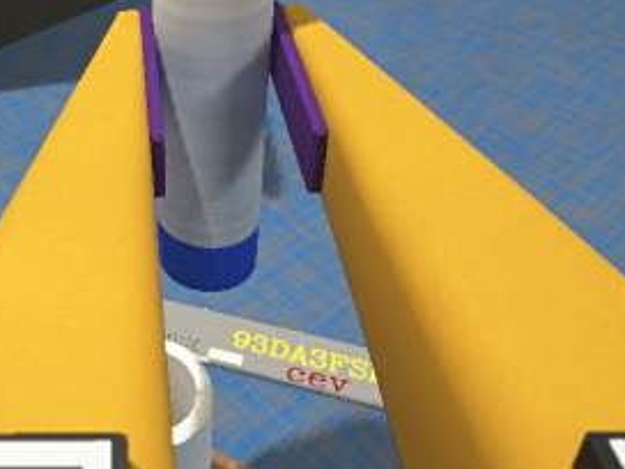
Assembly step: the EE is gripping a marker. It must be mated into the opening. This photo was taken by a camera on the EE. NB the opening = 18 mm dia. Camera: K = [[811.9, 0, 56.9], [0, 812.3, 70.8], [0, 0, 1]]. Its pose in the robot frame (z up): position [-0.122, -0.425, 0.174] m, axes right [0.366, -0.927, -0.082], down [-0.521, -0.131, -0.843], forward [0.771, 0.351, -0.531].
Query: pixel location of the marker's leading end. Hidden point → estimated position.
[206, 259]
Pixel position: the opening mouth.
[147, 388]
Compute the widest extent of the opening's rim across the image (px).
99
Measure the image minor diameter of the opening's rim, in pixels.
85
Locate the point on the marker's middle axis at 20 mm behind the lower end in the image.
[208, 166]
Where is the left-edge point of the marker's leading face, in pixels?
[164, 258]
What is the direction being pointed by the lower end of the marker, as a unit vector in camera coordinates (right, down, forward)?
[0.08, 0.84, 0.53]
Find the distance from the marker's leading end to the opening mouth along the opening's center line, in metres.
0.0284
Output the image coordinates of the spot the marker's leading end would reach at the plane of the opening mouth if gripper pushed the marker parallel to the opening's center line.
[204, 369]
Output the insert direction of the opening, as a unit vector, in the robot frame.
[0.00, 0.00, -1.00]
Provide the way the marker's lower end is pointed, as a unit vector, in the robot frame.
[0.00, 0.00, -1.00]
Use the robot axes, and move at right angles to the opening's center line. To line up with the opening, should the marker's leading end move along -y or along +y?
+y
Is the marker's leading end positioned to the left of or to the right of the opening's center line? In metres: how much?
0.0104 m right
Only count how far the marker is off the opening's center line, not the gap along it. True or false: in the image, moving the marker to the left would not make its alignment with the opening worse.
True
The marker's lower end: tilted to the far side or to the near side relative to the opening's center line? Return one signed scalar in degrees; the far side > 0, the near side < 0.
0
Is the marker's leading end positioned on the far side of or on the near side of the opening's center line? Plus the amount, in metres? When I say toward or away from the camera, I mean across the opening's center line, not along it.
0.0047 m to the far side
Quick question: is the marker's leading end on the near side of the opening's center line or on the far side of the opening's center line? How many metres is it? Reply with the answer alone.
0.0047 m to the far side
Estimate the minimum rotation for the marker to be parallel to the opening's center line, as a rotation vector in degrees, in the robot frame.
[0, 0, 0]
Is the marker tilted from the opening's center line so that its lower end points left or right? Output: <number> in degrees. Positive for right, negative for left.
0
